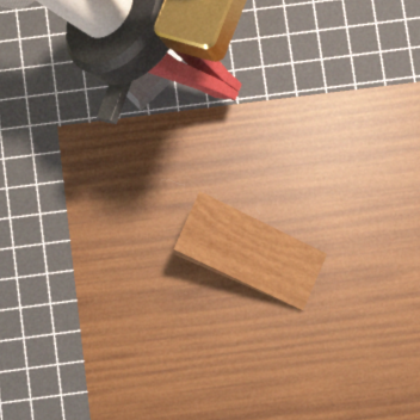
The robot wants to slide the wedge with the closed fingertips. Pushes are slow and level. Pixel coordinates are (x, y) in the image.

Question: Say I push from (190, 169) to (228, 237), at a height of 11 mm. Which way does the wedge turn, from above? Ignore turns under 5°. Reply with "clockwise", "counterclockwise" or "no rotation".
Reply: counterclockwise
